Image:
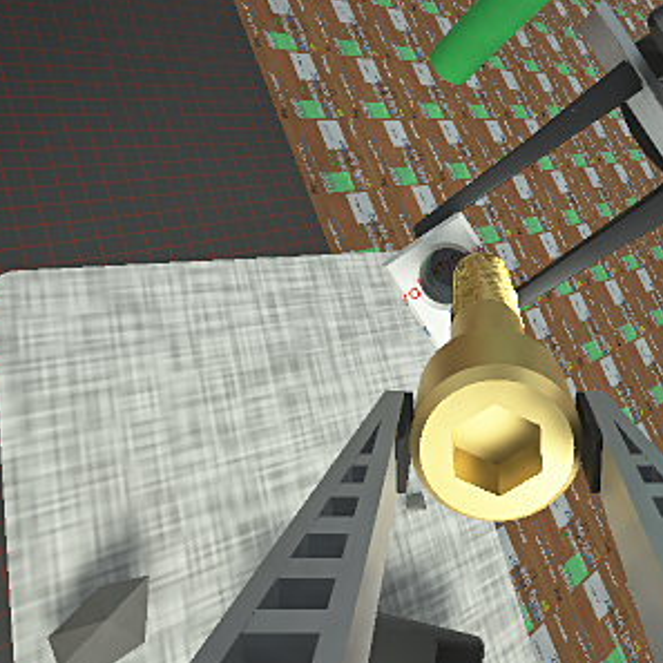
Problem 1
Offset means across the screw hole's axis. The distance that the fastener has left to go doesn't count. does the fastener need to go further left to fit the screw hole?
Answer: yes

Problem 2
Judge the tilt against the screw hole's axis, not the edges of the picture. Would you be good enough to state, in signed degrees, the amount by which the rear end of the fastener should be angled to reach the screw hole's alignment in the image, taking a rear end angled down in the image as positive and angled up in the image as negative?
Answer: -11°
